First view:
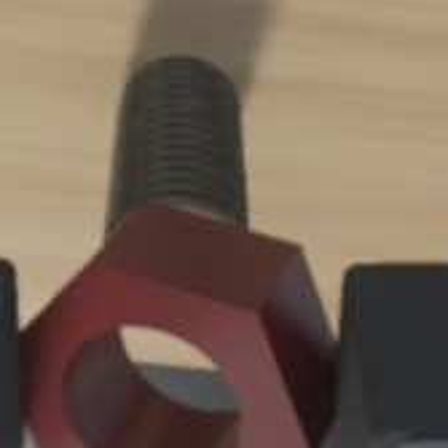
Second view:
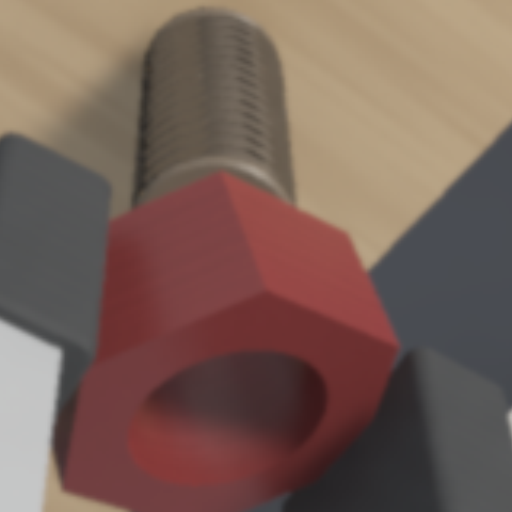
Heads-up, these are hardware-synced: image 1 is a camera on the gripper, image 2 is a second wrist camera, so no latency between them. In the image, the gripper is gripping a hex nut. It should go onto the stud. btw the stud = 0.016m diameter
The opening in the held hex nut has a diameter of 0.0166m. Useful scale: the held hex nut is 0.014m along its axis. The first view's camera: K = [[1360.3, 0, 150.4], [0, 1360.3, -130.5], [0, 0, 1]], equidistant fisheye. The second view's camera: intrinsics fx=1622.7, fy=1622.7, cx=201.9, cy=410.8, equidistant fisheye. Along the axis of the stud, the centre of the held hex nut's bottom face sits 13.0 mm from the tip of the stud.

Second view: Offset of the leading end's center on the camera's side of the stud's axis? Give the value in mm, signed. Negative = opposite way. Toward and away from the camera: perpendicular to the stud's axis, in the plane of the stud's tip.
1.1
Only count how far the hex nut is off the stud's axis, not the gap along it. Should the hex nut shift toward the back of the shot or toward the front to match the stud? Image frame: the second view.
Toward the back
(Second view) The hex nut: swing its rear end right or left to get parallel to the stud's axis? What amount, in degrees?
left, 14°
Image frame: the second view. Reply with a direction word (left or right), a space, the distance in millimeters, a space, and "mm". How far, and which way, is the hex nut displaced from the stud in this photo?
left 2.3 mm
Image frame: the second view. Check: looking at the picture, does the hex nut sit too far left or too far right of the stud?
Too far left
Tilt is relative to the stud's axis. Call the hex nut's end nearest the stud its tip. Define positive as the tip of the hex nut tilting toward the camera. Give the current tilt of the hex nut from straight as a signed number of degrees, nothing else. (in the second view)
15
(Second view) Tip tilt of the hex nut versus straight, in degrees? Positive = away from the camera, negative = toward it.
-15°
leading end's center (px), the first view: (202, 336)
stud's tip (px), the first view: (176, 265)
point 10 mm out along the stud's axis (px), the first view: (175, 320)
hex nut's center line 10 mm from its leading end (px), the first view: (164, 390)
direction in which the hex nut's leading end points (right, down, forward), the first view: [0.36, -0.18, 0.91]
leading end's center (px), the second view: (187, 299)
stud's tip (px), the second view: (214, 234)
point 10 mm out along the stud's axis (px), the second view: (214, 292)
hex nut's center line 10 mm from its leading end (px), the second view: (217, 387)
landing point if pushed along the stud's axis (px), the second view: (188, 223)
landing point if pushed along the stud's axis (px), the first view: (201, 264)
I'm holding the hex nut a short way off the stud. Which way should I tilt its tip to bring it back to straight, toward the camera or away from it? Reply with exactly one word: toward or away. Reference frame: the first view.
toward
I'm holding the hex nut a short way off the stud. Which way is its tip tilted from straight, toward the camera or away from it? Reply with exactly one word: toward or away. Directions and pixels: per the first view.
away
